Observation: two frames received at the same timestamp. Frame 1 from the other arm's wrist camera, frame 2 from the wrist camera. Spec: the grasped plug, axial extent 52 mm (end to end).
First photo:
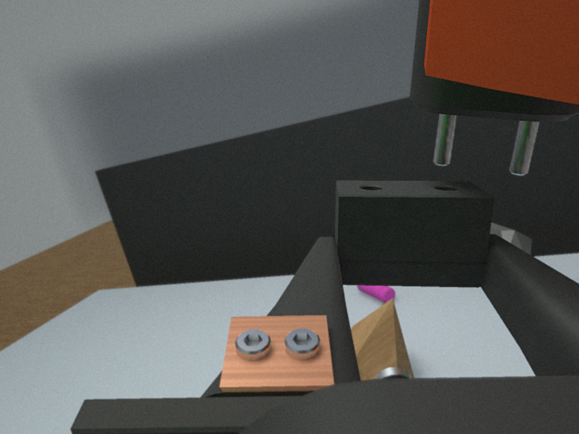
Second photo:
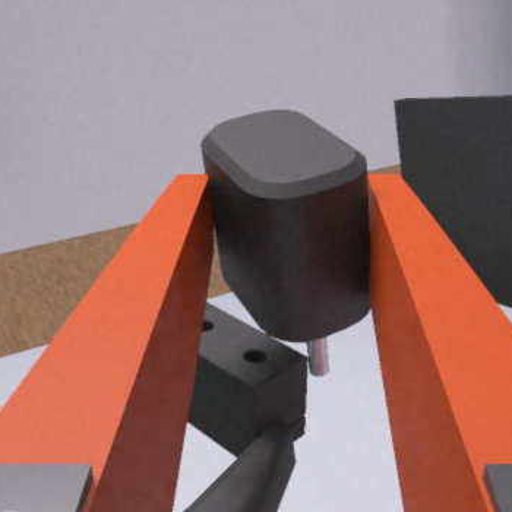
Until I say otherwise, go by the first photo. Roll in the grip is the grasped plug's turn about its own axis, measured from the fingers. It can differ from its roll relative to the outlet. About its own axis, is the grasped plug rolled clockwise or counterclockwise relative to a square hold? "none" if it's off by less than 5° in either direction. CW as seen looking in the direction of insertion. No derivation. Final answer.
Counterclockwise
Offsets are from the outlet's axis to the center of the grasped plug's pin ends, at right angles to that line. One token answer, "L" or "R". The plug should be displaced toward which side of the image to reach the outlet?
L
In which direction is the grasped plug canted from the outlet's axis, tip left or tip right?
Left
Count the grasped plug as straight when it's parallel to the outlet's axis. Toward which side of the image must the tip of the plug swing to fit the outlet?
Right
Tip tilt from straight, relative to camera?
9° away from the camera.
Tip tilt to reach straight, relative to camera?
9° toward the camera.
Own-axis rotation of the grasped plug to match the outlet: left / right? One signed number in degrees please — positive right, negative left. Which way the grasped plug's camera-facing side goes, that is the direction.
+21
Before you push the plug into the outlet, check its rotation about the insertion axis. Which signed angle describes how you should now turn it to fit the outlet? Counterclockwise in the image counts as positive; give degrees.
+21°
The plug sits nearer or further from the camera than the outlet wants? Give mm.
Further, 9.9 mm.
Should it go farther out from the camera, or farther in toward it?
Farther in toward the camera, 9.9 mm.
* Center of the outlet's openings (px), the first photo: [408, 187]
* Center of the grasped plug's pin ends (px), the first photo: [478, 168]
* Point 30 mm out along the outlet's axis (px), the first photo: [417, 65]
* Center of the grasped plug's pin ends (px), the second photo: [299, 347]
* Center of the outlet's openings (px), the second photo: [228, 339]
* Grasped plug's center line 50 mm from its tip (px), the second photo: [279, 150]
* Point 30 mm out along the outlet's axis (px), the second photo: [227, 227]
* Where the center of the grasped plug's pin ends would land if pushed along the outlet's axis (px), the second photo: [299, 362]
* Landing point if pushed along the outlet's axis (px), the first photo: [476, 183]
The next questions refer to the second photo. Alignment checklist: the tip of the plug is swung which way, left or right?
right
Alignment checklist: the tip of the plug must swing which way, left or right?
left
